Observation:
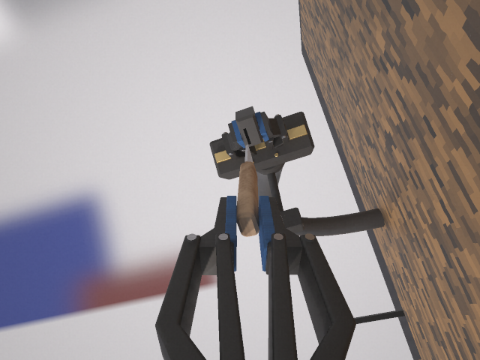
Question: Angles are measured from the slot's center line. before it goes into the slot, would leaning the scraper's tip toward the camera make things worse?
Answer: no

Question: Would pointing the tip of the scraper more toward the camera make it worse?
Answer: No

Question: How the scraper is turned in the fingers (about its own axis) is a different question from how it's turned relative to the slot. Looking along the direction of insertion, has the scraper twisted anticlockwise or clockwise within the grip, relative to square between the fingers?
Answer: anticlockwise

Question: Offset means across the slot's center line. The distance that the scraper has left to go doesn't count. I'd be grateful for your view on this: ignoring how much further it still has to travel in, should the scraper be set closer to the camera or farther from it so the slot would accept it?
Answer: closer

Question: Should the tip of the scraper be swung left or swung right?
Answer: It should be swung left.

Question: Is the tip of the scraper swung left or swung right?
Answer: It's swung right.

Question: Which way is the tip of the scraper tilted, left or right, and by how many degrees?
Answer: Right, 3 degrees
